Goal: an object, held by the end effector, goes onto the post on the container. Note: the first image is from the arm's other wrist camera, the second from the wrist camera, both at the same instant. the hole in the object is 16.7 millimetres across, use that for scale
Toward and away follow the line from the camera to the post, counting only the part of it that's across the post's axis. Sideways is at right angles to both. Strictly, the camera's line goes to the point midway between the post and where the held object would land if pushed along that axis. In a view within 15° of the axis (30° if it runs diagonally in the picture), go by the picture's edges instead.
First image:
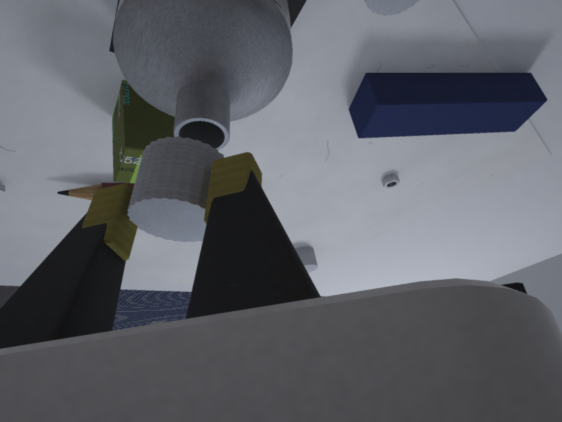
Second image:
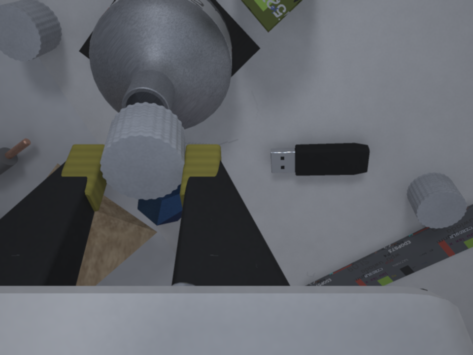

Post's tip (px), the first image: (201, 136)
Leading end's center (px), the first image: (186, 164)
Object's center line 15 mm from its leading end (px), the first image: (176, 215)
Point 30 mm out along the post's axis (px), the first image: (197, 233)
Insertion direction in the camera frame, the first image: [-0.06, -0.86, 0.51]
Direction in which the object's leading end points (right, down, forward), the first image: [0.06, -0.87, 0.49]
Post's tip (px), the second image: (145, 109)
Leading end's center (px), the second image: (148, 135)
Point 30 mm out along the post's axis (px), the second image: (122, 166)
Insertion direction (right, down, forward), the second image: [0.00, -0.63, 0.77]
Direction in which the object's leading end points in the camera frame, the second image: [-0.11, -0.64, 0.76]
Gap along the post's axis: 10.7 mm
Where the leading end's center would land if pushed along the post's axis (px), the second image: (154, 117)
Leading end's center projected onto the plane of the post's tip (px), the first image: (189, 132)

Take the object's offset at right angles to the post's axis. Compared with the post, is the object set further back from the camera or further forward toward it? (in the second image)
Further back

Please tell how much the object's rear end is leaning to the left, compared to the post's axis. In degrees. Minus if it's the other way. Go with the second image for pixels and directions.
-6

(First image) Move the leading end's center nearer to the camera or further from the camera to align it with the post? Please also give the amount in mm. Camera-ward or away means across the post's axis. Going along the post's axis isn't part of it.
Further, 1.2 mm
